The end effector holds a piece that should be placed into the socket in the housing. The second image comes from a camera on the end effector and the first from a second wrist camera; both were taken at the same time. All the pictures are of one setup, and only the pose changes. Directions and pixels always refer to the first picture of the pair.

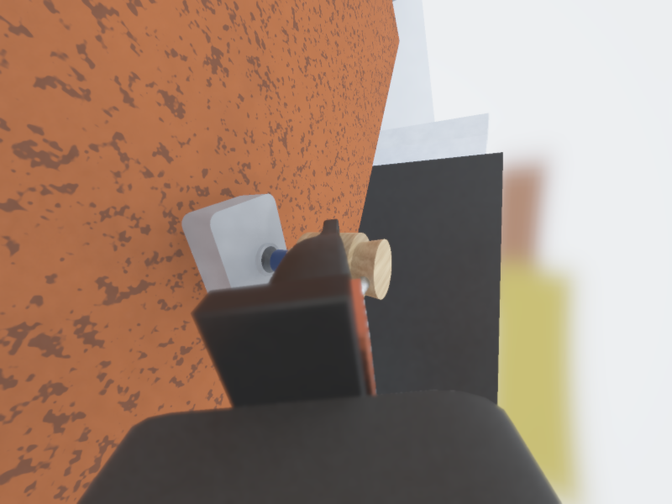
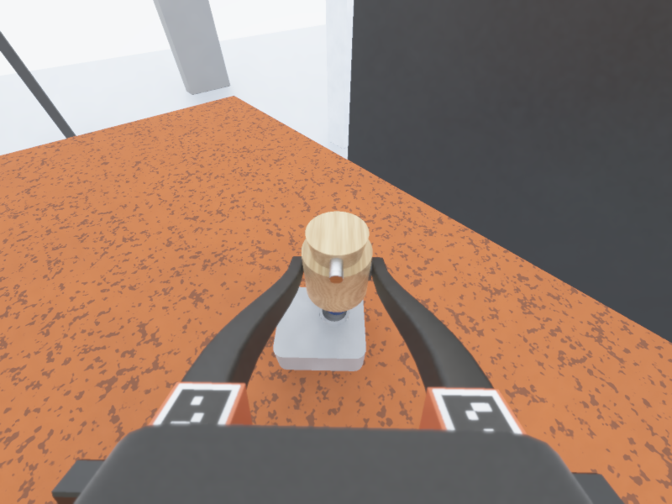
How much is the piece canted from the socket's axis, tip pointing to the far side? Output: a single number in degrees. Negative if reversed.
0

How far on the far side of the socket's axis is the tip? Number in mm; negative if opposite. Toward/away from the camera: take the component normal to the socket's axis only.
1.5

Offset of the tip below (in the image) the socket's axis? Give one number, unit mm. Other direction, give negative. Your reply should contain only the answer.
0.7
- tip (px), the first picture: (277, 261)
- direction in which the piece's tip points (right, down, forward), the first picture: [-0.89, -0.06, 0.45]

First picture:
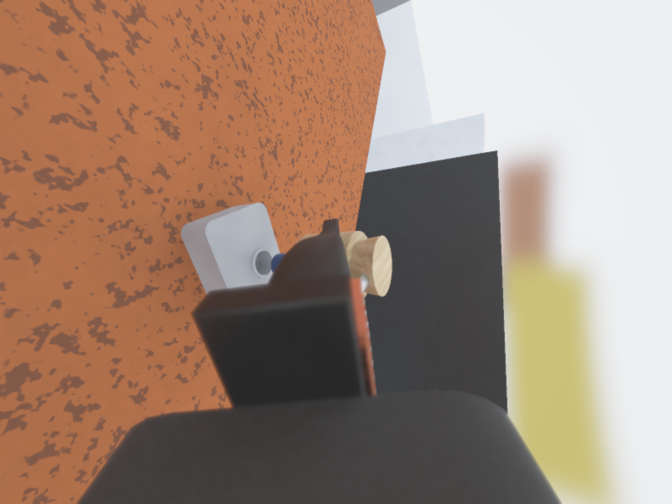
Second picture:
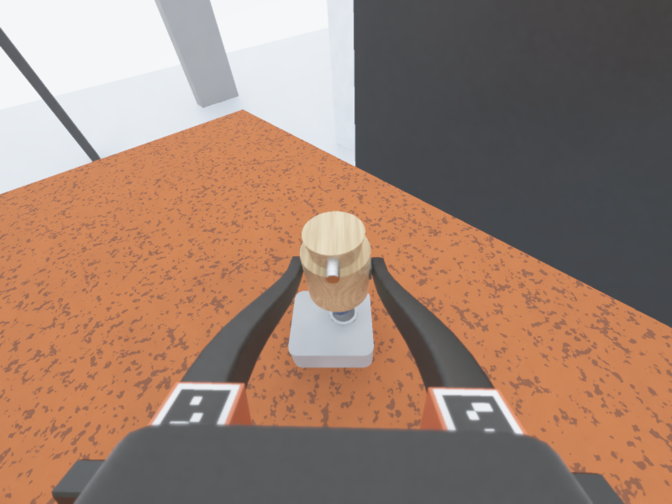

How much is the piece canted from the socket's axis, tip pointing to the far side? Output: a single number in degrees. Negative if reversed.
0

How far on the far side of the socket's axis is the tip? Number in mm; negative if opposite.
-5.9

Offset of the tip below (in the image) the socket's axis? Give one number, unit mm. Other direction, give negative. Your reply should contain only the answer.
1.5
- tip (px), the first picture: (278, 265)
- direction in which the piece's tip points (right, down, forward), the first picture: [-0.88, 0.01, 0.48]

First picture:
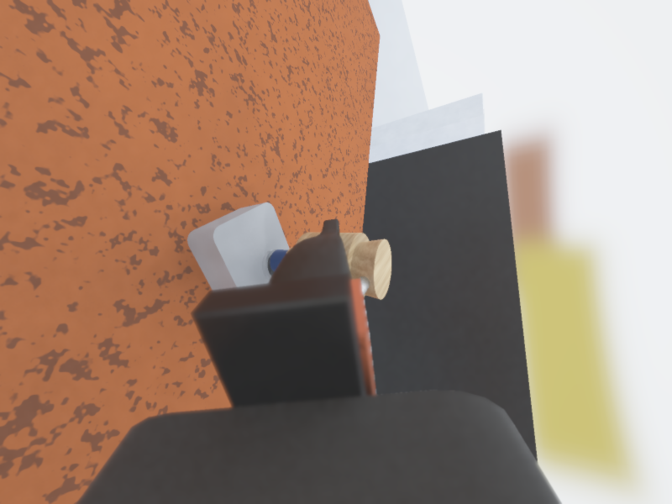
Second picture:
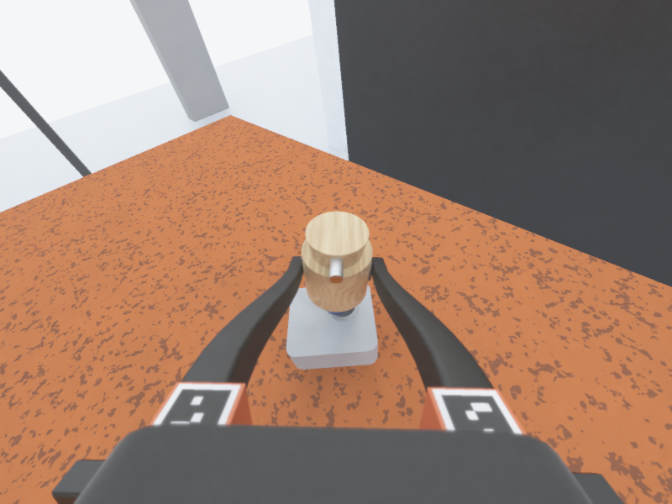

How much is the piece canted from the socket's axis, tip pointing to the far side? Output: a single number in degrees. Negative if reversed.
-2

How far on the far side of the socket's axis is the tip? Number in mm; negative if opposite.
-3.4

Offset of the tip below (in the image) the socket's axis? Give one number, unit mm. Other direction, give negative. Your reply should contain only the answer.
-2.9
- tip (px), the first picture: (277, 261)
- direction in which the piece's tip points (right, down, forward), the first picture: [-0.89, -0.06, 0.45]

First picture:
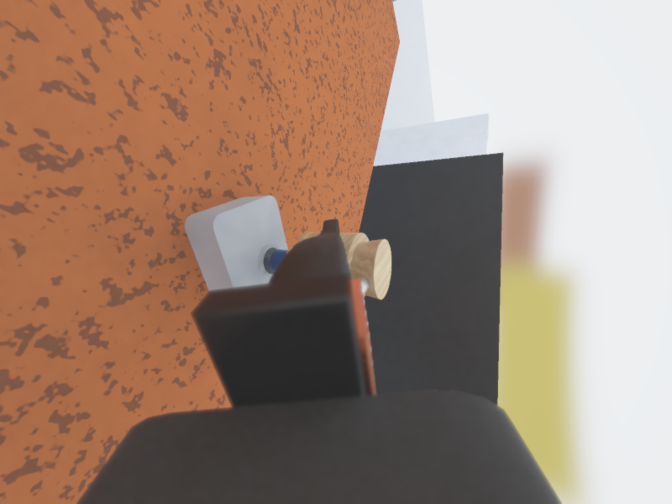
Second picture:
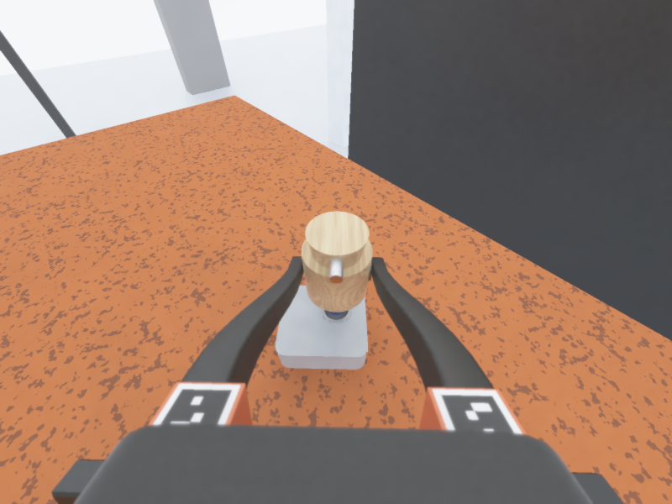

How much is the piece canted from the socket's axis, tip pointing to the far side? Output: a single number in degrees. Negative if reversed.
0

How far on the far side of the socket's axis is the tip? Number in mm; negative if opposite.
0.0

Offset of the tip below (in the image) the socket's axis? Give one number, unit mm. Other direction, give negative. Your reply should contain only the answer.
0.0
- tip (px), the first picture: (277, 261)
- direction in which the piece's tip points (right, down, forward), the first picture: [-0.89, -0.06, 0.45]

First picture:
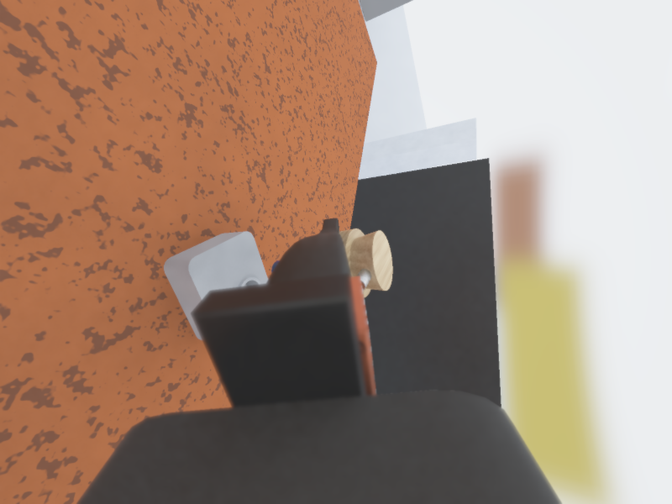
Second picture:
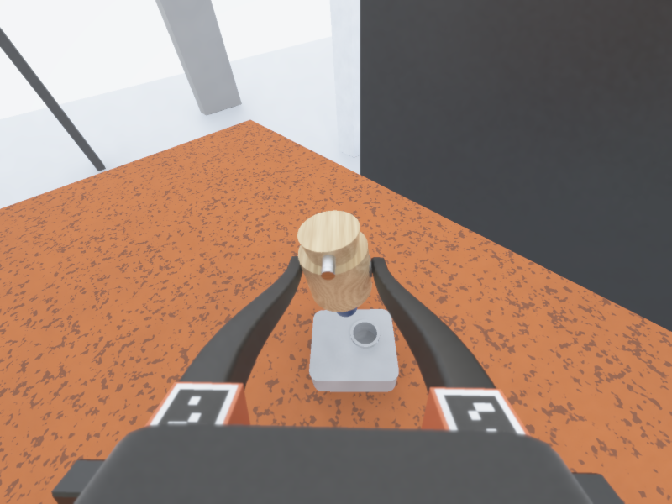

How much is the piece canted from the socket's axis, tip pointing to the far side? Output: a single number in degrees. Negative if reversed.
1

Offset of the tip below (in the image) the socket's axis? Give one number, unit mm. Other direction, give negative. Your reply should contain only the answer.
-14.1
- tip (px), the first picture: (279, 272)
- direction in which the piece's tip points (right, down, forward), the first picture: [-0.87, 0.11, 0.47]

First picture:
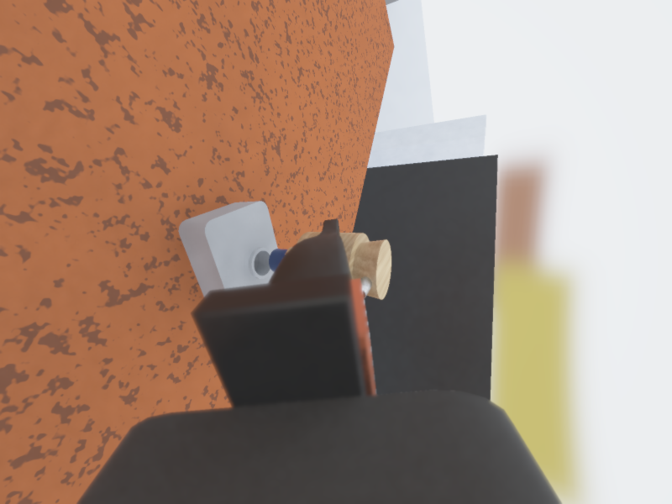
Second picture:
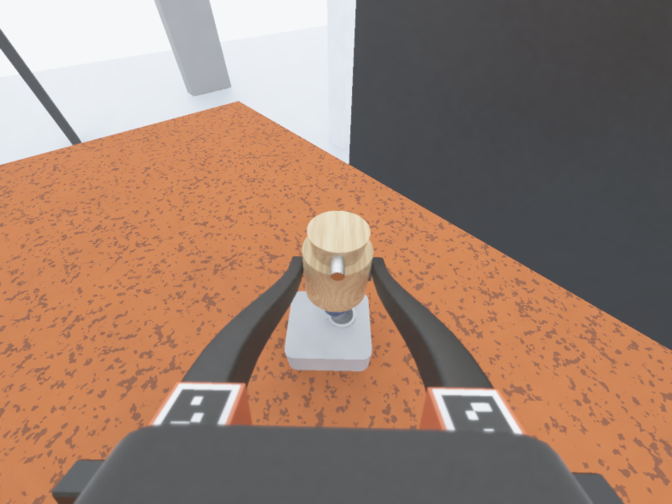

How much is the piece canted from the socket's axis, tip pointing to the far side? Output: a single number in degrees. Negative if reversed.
-2

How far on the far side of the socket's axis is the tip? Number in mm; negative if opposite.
-6.0

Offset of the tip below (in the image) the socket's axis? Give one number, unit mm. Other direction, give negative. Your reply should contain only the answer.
-2.4
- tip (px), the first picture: (275, 260)
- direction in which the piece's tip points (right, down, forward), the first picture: [-0.91, -0.07, 0.42]
